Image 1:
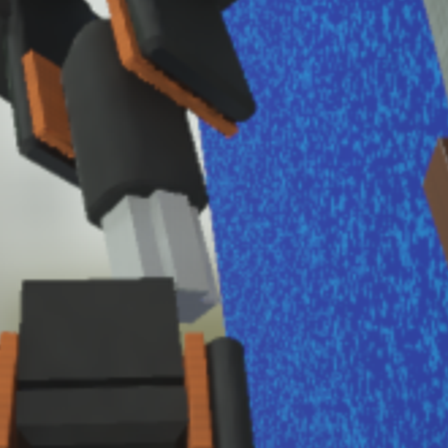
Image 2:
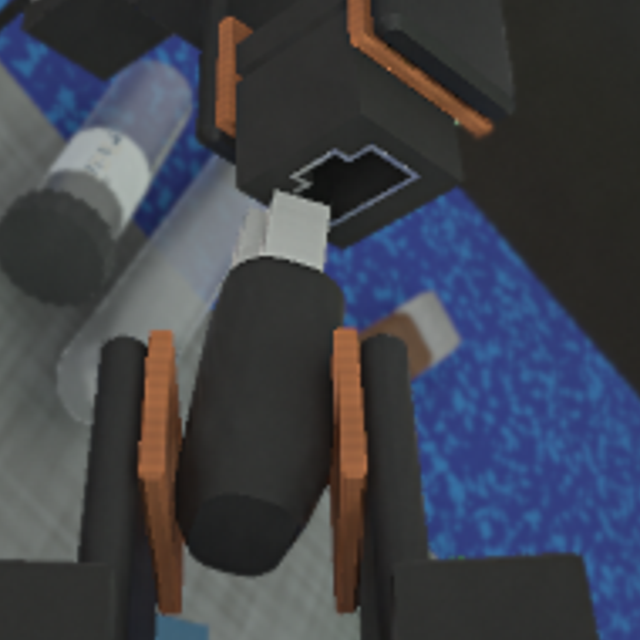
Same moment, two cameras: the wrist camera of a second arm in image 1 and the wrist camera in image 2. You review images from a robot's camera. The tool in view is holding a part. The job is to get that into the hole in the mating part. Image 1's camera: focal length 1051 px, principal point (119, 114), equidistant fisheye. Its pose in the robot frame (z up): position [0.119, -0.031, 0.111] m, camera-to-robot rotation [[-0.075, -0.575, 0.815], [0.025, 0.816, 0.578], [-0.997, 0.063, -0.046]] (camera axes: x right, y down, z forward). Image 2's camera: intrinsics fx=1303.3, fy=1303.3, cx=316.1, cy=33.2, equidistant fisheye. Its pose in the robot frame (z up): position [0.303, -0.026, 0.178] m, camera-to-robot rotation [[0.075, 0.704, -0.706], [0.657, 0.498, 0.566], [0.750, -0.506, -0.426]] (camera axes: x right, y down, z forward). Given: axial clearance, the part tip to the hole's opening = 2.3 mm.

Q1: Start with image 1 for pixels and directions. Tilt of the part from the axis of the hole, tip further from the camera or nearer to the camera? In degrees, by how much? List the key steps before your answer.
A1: Tip at (170, 310)
30 mm back along its center line: (129, 123)
If it were straight, that would be at (155, 167)
The difference has a component of 53.4 px nearer to the camera
At about 5.39 px/mm, that's 53.4 / 5.39 = 9.9 mm
Its rear end leans asin(9.9 / 30) = 19° that way, so its tip points further from the camera
Final answer: 19° further
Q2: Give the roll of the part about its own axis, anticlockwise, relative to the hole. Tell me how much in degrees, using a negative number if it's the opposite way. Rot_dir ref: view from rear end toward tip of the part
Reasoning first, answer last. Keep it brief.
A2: Across its tip, its midline runs from (133, 306) to (206, 314)
Matched to the hole, that would run from (126, 317) to (214, 303)
So it's rolled about 30° anticlockwise
Final answer: 30
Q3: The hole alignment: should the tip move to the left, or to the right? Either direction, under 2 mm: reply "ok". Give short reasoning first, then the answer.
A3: Tip at (170, 310), hole at (98, 328)
Gap along the axis ≈ 2.3 mm
Pushed straight in, it lands at (172, 323)
Its miss has a component of 73.7 px to the right
Scale that way ≈ 7.83 px/mm
Offset = 73.7 / 7.83 = 9.4 mm
Final answer: left
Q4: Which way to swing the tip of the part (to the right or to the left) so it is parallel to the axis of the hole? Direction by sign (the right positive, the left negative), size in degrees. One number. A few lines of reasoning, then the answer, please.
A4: Tip at (170, 310)
30 mm back along its center line: (129, 123)
If it were straight, that would be at (155, 167)
The difference has a component of 23.9 px to the left
At about 6.77 px/mm, that's 23.9 / 6.77 = 3.5 mm
Its rear end leans asin(3.5 / 30) = 7° that way, so its tip points to the right
Final answer: -7
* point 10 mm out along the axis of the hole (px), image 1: (96, 275)
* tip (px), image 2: (288, 235)
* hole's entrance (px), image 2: (351, 186)
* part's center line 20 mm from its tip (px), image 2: (270, 348)
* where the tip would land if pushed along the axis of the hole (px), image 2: (287, 219)
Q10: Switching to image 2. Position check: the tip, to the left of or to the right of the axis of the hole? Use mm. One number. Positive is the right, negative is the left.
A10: -7.5
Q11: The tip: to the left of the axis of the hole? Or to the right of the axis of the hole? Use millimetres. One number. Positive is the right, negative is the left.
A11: -7.5
